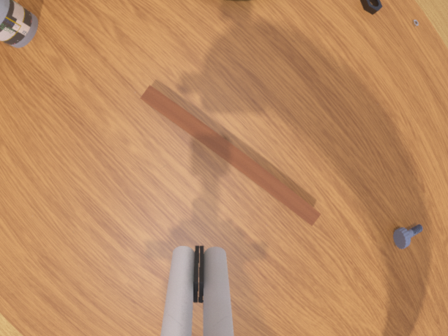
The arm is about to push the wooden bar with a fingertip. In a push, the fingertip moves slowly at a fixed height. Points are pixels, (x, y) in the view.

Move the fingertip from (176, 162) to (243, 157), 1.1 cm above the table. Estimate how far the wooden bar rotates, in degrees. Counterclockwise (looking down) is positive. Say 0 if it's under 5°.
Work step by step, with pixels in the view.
In the view, it goes mostly right.
The center of mass is at (235, 157).
The push's line passes through the center of mass.
Pushing right, through the center of mass, slides it with almost no turn.
Answer: 0
